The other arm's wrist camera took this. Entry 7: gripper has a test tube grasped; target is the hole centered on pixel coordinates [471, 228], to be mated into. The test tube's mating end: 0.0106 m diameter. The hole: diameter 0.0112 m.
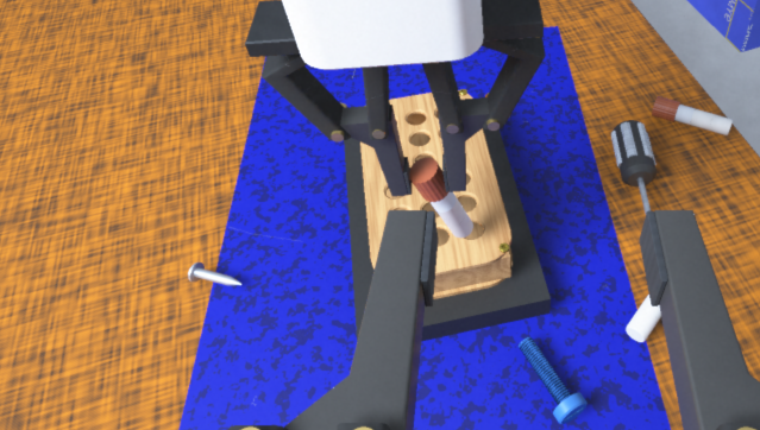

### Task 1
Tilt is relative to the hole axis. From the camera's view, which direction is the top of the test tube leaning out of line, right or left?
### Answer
Left

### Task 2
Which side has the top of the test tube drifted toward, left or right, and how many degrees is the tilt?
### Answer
Left, 16°

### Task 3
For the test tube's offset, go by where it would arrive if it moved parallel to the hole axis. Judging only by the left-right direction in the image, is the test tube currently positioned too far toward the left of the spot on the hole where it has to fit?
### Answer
Yes

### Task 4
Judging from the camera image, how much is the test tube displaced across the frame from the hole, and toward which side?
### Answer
4.0 mm toward the left

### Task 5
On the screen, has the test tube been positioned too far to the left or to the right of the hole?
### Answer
It has been positioned too far to the left.

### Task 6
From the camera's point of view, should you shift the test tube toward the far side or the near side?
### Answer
The far side
